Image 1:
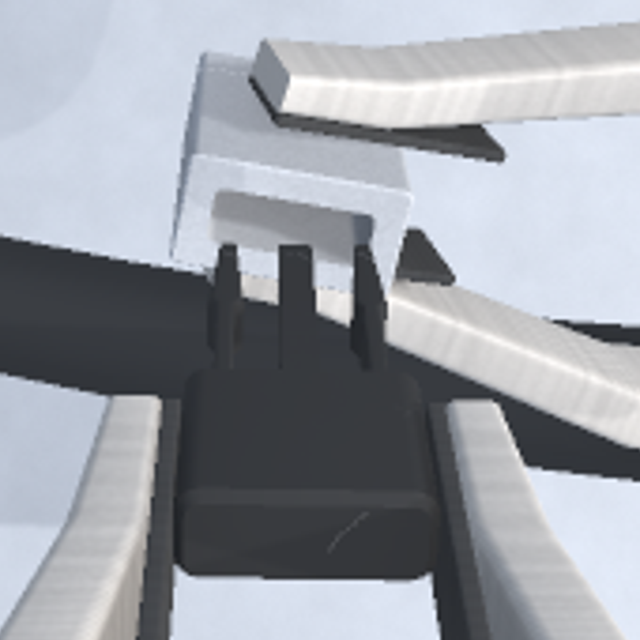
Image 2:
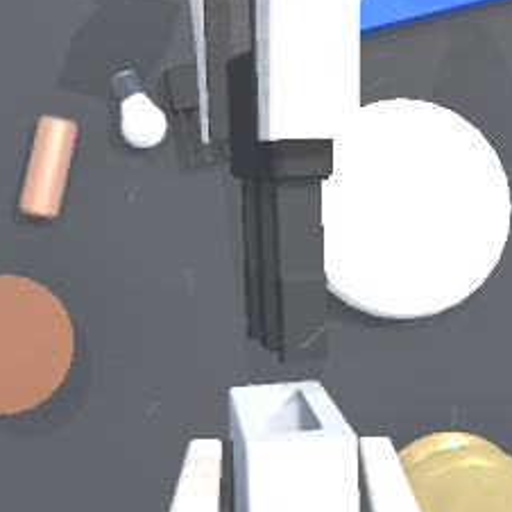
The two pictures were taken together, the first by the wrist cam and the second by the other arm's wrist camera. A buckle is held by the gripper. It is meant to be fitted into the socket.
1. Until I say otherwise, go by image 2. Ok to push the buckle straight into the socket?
No. Twist the buckle 10° clockwise, as seen from its rear end. Then slide it straight in.

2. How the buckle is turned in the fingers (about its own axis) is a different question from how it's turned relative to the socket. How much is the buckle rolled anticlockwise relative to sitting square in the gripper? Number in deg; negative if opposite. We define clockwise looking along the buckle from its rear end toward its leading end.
0
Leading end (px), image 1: (294, 269)
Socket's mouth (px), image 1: (290, 228)
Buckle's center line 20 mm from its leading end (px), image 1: (298, 366)
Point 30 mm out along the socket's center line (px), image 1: (295, 366)
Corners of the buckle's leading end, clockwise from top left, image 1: (219, 242), (371, 244), (368, 296), (219, 293)
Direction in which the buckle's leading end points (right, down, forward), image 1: [0.01, -0.33, 0.94]
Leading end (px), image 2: (285, 347)
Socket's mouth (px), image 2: (286, 409)
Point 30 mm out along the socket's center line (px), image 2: (279, 223)
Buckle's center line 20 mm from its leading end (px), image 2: (280, 222)
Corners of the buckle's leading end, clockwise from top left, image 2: (246, 337), (288, 332), (328, 357), (282, 363)
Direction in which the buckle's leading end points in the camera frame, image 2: [0.04, 1.00, 0.05]
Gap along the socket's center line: 10.2 mm
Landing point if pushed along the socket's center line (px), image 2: (288, 409)
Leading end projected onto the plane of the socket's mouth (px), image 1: (293, 227)
